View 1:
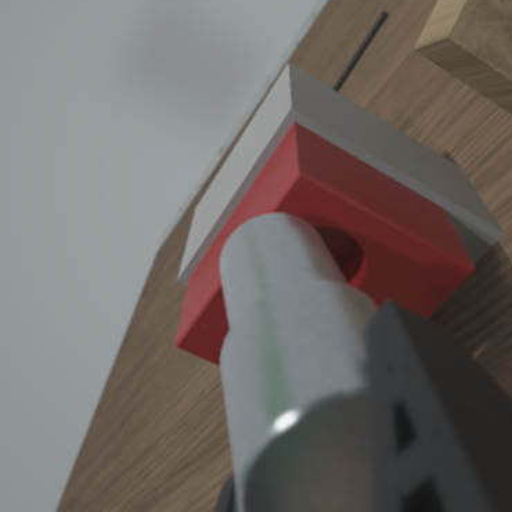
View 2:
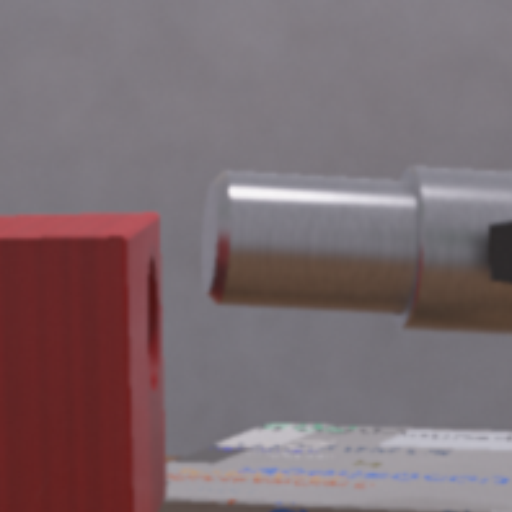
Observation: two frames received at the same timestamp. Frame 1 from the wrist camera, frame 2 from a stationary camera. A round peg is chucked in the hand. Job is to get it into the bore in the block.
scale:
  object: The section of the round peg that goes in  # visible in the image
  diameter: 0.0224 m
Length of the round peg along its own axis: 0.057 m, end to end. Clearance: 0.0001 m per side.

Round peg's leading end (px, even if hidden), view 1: [271, 258]
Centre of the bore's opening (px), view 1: [317, 267]
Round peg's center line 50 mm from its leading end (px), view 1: [337, 439]
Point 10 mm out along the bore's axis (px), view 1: [320, 294]
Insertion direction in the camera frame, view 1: [0.00, -0.46, 0.89]
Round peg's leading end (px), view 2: [209, 237]
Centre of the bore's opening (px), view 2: [153, 323]
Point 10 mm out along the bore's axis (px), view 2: [213, 322]
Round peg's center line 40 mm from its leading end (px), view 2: [446, 250]
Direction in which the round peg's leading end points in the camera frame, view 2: [-1.00, -0.05, -0.07]
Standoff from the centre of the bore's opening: 9.5 mm
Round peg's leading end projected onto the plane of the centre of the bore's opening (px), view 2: [152, 238]
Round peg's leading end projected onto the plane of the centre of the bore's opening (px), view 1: [272, 233]

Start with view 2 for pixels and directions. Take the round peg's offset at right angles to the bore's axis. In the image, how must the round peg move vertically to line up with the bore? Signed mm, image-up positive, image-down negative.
-14.1 mm

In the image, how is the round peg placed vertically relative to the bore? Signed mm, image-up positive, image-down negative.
+14.1 mm

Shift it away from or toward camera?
Toward

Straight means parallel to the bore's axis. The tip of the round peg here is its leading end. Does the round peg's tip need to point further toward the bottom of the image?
Yes

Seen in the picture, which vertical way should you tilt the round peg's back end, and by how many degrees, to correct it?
Up, 4°

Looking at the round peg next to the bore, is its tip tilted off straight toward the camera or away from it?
Its tip is tilted off toward the camera.

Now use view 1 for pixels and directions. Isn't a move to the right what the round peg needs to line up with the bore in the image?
Yes

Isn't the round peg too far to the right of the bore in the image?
No
